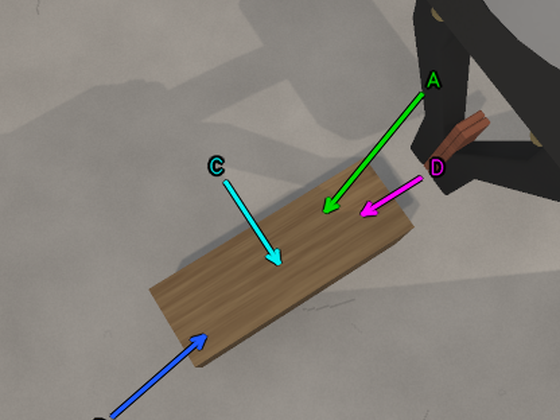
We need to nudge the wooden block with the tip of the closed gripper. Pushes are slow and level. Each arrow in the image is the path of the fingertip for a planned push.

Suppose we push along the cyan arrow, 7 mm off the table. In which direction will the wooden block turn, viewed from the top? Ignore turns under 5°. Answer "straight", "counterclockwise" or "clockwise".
straight
